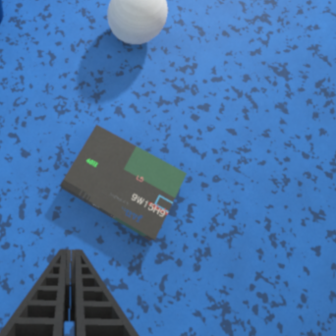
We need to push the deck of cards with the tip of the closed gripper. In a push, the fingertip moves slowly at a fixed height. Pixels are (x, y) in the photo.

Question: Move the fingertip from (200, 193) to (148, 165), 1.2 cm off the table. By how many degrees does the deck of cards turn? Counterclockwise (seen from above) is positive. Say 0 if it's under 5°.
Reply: 23
